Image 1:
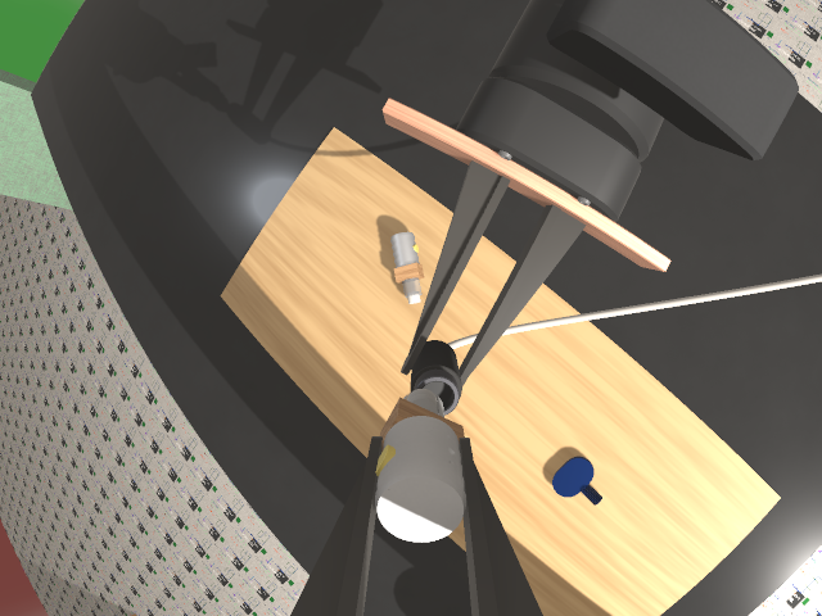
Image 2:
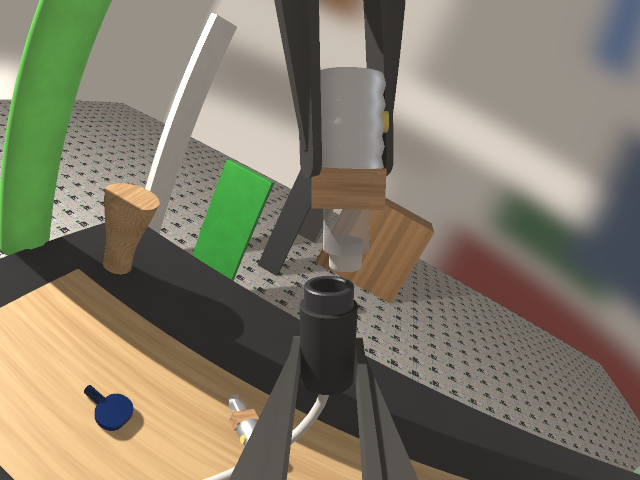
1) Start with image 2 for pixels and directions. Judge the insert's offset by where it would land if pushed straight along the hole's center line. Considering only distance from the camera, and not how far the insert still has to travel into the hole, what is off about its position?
It is too far from the camera

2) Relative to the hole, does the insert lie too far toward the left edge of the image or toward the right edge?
It lies too far toward the right edge.

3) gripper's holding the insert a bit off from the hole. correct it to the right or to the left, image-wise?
to the left

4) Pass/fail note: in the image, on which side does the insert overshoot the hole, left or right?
Right
